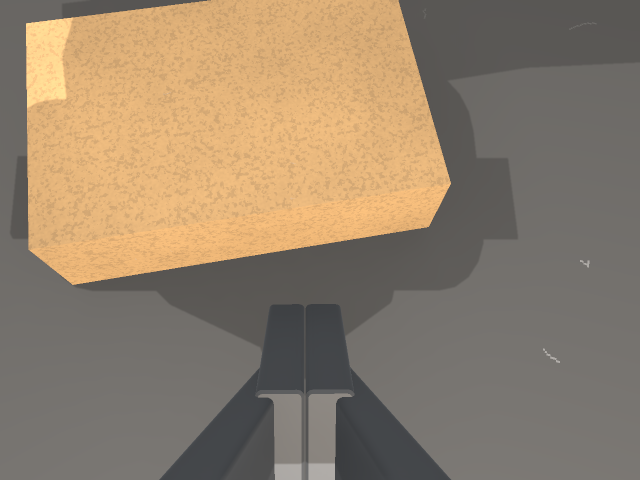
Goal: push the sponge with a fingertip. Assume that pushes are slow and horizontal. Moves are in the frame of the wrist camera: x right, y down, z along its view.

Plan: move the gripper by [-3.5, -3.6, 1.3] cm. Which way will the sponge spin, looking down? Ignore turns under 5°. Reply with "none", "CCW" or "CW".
CW
